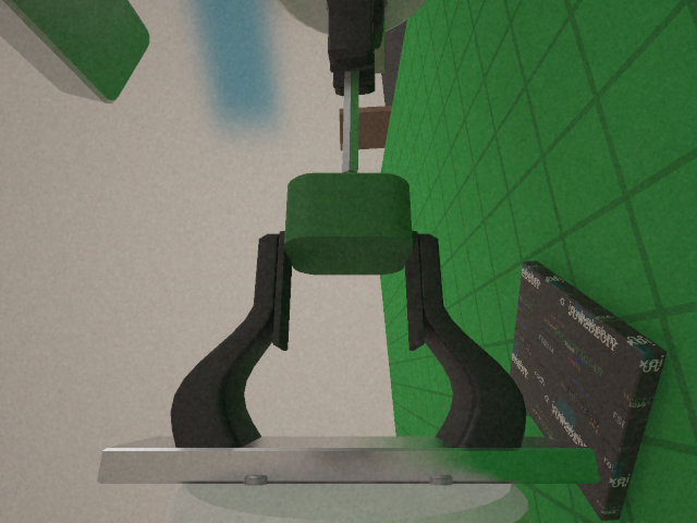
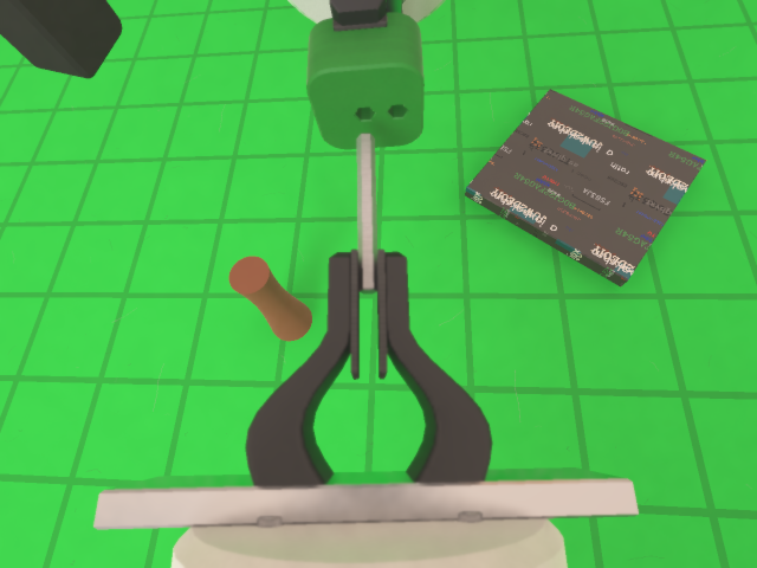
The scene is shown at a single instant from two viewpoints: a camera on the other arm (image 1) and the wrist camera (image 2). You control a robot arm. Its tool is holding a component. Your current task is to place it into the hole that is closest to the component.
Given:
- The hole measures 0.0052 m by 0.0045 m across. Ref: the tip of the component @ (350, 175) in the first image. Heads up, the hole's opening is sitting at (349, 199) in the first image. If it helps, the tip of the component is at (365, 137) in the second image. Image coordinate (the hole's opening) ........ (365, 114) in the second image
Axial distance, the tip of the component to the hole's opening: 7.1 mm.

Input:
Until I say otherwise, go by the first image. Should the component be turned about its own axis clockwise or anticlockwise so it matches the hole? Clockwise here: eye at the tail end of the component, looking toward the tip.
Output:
Anticlockwise

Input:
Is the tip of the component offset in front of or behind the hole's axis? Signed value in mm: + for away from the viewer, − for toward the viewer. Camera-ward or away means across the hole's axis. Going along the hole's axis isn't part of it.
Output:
0.1
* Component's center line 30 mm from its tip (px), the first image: (351, 86)
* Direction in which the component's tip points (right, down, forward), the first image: [-0.02, 0.94, -0.33]
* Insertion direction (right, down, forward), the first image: [0.00, 0.95, -0.32]
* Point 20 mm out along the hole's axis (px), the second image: (365, 181)
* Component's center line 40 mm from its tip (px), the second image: (368, 286)
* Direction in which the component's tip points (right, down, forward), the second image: [-0.02, -0.95, 0.30]
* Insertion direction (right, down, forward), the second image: [-0.02, -0.95, 0.32]
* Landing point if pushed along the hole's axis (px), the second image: (365, 115)
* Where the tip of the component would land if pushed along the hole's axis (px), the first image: (350, 199)
